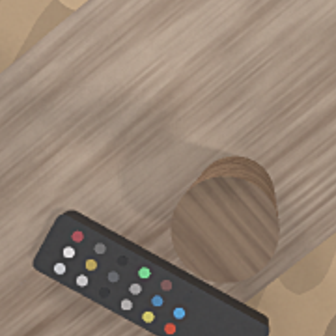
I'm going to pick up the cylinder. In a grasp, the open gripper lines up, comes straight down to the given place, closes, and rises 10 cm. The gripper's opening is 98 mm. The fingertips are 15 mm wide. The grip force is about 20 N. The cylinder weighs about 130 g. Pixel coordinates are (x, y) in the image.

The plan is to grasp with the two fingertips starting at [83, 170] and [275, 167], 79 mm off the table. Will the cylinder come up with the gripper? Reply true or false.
false
